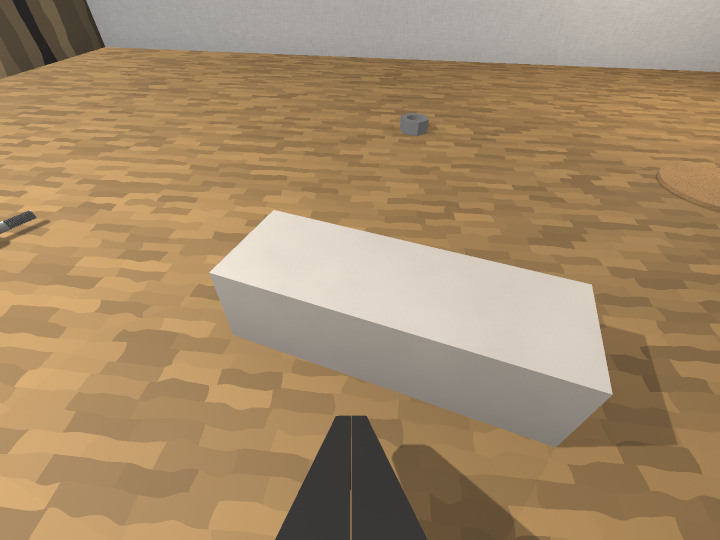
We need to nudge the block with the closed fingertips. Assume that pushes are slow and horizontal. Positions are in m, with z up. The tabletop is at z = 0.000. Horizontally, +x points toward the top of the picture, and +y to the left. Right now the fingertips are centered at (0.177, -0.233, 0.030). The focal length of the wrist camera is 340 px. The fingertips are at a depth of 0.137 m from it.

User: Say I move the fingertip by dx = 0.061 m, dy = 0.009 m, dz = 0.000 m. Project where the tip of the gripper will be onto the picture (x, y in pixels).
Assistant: (336, 306)

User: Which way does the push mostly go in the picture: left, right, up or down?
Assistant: up

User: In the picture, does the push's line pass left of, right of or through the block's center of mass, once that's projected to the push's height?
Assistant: Left of it

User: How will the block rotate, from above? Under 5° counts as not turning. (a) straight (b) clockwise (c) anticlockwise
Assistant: b

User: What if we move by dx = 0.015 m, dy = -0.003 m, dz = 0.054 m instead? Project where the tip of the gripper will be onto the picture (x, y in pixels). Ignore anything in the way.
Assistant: (362, 304)

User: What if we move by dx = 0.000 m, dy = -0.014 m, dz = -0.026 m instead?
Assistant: (381, 447)

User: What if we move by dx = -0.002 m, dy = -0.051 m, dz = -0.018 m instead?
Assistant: (466, 444)

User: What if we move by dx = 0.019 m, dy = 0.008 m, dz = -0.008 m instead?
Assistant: (335, 387)

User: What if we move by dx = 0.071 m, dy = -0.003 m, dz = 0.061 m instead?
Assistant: (362, 198)

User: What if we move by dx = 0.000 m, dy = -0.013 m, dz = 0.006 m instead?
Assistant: (383, 416)

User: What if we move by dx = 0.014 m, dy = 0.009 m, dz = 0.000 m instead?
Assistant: (331, 390)
